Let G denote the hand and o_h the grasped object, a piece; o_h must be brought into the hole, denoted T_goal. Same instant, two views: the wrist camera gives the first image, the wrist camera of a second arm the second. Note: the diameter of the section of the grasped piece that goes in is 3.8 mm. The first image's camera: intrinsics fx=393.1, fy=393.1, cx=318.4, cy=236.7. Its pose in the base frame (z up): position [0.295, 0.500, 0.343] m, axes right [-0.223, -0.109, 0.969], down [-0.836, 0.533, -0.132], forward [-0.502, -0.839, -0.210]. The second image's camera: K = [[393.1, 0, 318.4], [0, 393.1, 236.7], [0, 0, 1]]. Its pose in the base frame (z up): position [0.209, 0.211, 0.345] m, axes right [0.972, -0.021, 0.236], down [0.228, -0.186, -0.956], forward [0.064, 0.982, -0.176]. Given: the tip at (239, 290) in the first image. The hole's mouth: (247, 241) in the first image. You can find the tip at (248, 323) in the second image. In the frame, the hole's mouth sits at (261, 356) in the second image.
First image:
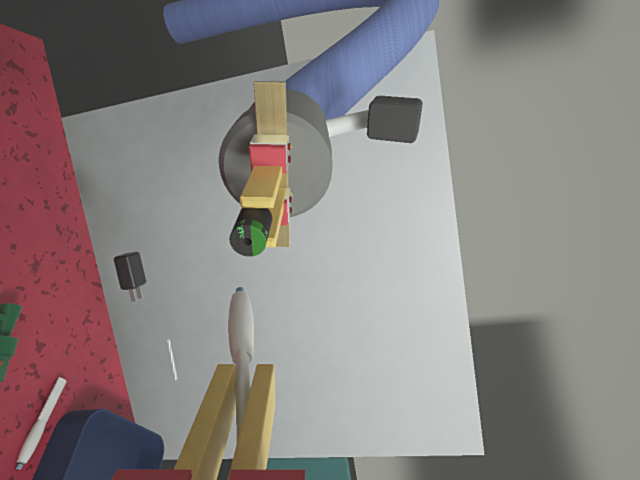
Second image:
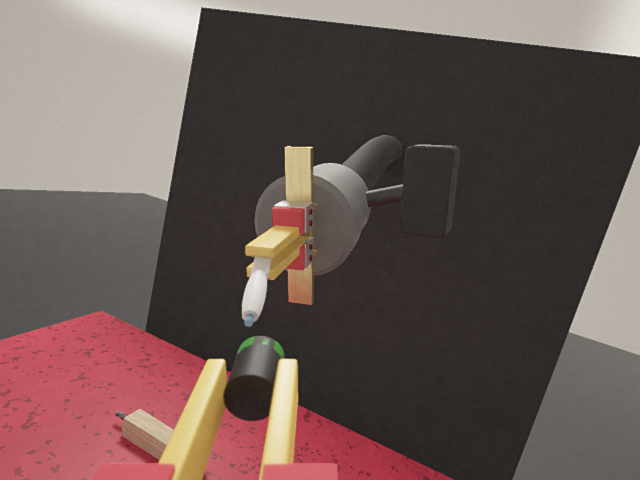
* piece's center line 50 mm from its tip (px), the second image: (262, 263)
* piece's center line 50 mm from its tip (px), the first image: (243, 387)
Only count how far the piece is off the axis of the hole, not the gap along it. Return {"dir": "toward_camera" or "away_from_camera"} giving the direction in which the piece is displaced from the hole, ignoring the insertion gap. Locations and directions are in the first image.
{"dir": "away_from_camera"}
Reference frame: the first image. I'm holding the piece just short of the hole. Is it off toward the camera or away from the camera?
It's off away from the camera.
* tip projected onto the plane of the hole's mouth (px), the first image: (249, 257)
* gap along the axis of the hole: 25 mm
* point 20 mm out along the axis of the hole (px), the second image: (267, 329)
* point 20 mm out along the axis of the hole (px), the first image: (239, 266)
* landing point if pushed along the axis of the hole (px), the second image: (237, 355)
